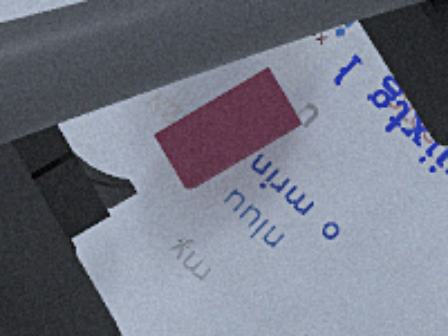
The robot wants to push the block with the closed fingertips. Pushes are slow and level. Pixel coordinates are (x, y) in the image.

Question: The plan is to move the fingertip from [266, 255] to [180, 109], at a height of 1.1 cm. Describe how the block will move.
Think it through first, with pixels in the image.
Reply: In the image, it goes mostly up.
The center of mass is at [230, 129].
The push's line passes left of the center of mass.
Pushing up, left of the center of mass, turns it clockwise.
Answer: It slides, and turns clockwise by about 55° (seen from above).
